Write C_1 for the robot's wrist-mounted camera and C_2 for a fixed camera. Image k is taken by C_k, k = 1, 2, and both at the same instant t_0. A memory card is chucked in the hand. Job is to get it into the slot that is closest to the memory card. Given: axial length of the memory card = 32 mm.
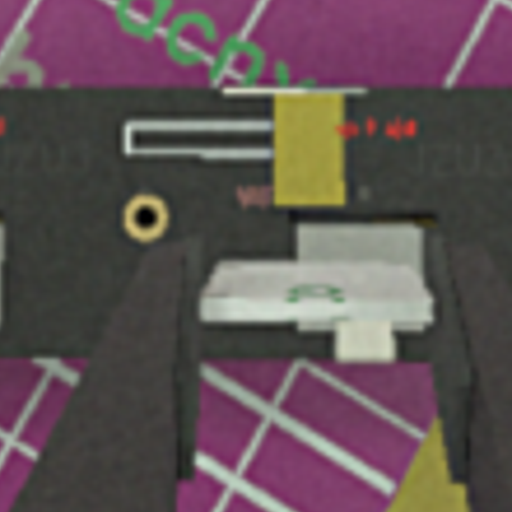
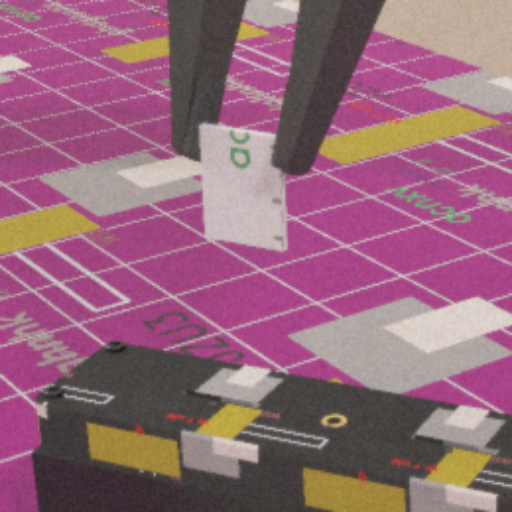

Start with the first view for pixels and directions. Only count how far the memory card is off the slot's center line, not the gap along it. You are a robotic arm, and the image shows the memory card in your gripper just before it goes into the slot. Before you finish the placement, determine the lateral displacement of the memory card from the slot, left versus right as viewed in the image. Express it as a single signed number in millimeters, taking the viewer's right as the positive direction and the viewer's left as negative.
-10.0 mm
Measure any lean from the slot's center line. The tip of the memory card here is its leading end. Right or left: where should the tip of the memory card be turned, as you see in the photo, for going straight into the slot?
left
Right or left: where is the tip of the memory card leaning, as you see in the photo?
right
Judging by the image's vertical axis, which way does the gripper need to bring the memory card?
Up
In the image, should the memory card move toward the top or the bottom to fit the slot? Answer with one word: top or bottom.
top
